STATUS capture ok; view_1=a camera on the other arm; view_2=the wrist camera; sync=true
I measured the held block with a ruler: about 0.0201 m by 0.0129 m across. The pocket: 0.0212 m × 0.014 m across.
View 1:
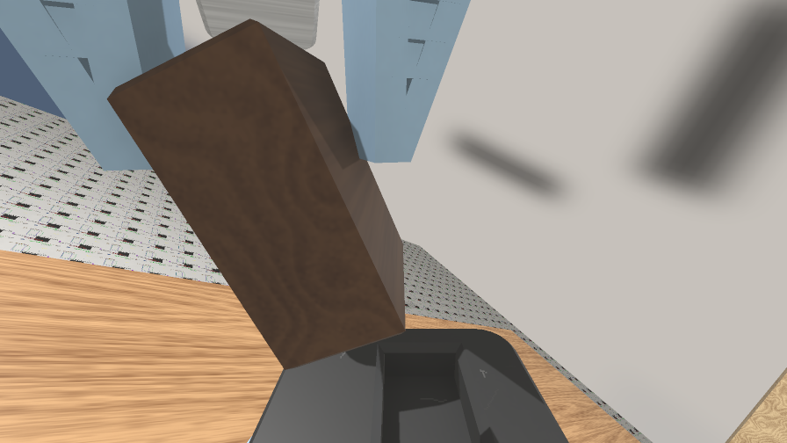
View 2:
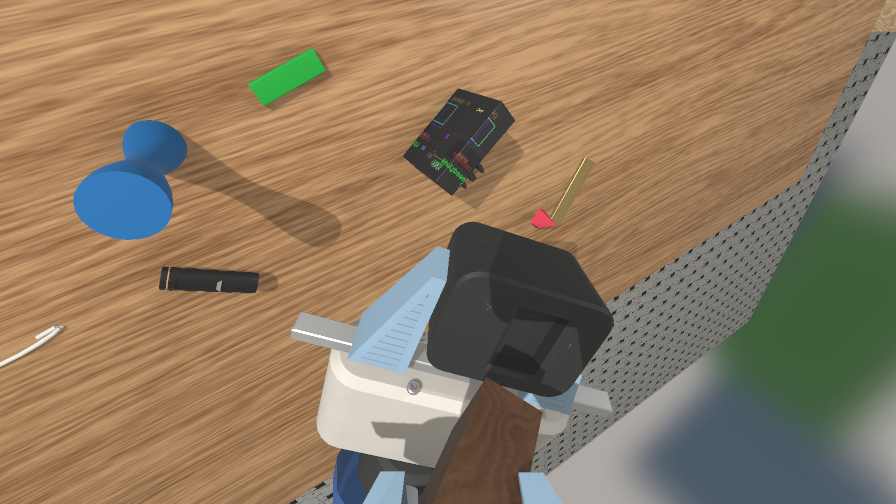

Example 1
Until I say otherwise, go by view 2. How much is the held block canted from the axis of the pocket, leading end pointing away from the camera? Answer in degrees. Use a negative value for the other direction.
9
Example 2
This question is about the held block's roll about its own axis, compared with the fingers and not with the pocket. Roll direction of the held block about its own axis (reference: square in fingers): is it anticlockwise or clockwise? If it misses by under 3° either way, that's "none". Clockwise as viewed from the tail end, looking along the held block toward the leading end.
Clockwise
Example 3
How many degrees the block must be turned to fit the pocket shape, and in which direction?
2° counterclockwise
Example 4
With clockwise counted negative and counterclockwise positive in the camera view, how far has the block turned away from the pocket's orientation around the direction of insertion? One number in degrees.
-2°
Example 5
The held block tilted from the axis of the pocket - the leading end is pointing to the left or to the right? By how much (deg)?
Right, 21°
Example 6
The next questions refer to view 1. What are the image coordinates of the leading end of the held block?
(358, 296)
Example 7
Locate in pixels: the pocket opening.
(425, 389)
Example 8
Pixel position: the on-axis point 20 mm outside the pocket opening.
(429, 275)
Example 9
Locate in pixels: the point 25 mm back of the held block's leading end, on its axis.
(259, 104)
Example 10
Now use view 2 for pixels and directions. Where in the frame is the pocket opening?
(528, 346)
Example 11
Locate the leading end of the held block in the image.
(494, 418)
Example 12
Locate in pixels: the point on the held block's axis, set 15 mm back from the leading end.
(472, 482)
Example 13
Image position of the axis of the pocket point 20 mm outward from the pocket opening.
(547, 411)
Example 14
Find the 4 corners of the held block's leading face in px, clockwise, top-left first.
(488, 378), (538, 409), (500, 455), (456, 426)
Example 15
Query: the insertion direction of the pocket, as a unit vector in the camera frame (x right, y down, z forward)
[0.00, -0.46, 0.89]
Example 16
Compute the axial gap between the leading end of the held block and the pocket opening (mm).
19.9 mm
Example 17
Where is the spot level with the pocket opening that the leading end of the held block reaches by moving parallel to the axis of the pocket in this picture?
(486, 353)
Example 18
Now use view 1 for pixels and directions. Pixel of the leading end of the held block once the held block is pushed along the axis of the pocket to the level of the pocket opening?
(362, 422)
